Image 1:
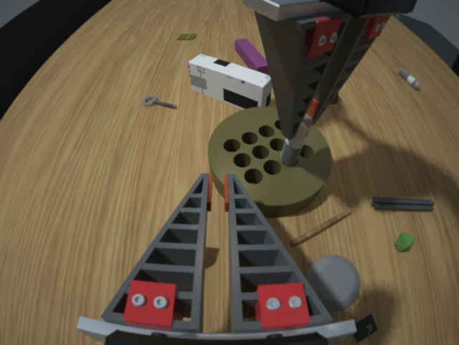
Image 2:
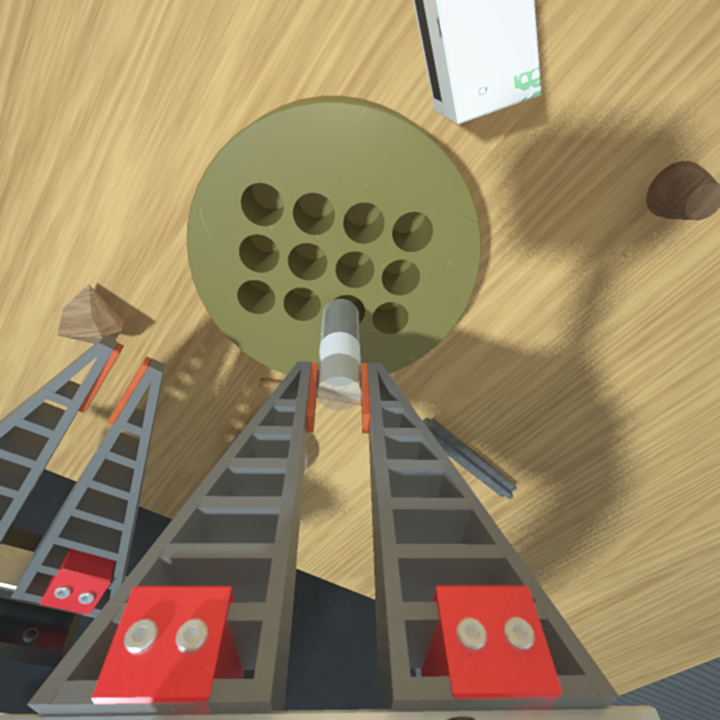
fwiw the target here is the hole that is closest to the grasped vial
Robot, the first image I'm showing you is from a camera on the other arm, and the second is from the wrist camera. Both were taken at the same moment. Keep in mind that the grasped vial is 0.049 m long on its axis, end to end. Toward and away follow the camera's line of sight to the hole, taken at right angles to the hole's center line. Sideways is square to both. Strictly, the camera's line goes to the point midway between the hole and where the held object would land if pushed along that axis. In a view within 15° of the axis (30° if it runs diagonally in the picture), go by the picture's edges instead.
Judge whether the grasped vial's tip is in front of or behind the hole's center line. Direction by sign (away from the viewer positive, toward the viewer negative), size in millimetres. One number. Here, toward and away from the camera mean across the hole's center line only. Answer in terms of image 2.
0.0
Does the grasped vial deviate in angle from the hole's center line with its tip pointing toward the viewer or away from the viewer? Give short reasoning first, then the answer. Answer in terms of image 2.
If it were straight, the grasped vial would be seen about 28° from end-on
It's seen about 32° from end-on
Its rear end leans 32 - 28 = 4° away from the viewer, so its tip points toward the viewer
Final answer: Toward
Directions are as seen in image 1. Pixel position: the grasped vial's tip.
x=288, y=159
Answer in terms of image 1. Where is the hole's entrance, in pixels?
x=289, y=158
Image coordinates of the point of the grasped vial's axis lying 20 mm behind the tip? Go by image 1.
x=293, y=144
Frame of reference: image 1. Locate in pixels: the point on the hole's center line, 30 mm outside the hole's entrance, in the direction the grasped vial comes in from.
x=296, y=135
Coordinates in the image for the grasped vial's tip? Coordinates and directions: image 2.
x=340, y=313
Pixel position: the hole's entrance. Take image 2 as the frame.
x=346, y=311
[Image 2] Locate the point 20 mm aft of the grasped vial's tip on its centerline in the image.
x=340, y=341
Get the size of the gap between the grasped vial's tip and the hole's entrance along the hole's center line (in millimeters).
1.5
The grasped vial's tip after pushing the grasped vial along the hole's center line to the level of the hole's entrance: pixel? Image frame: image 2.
x=340, y=311
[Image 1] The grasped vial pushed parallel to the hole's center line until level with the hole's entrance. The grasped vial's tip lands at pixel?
x=287, y=160
